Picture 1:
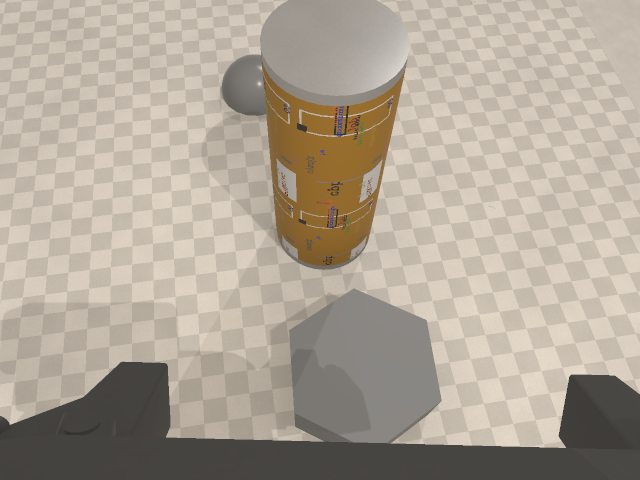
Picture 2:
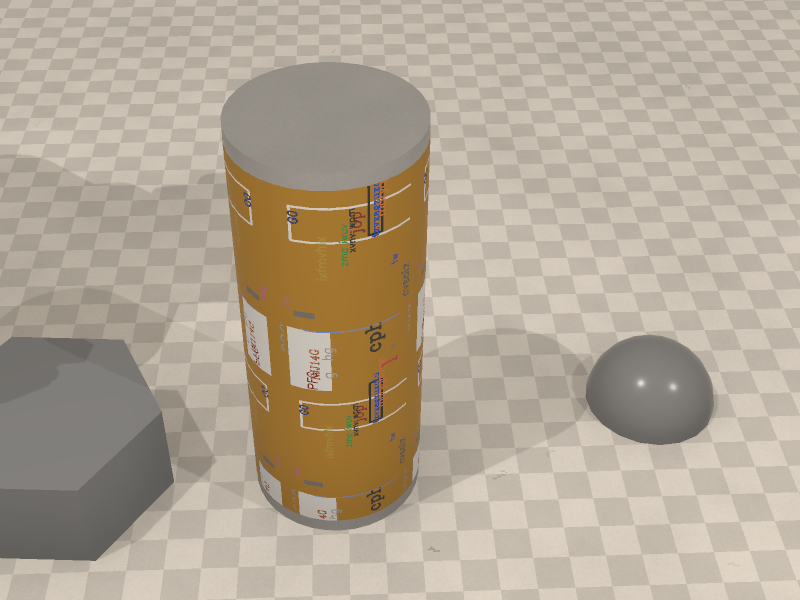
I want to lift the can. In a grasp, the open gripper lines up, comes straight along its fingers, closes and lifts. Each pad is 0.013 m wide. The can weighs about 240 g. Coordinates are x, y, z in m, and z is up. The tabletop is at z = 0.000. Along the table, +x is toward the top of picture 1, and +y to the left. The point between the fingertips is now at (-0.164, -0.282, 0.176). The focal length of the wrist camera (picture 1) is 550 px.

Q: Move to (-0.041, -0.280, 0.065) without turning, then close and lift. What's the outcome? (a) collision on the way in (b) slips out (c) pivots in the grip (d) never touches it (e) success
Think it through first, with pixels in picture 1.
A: Open fingertips: (251, 176) and (399, 181)
Their height above the table: 0.065 m
Way in: clear.
The fingers overlap it by 0.026 m from their tips.
Width at the pads: 0.049 m
Once gripped, the pads press on it about 15° from head-on.
Weight: about 240 g
Center of mass: (327, 155)
The pads can hold that.
Answer: e

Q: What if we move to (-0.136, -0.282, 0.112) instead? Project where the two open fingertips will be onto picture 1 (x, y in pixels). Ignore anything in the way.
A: (228, 349) and (454, 355)

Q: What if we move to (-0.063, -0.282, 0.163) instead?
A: (227, 39) and (467, 47)

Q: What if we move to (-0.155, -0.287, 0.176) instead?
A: (201, 346) and (578, 357)

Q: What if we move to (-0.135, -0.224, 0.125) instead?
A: (7, 331) and (253, 338)

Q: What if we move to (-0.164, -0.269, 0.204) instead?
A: (15, 345) and (549, 360)
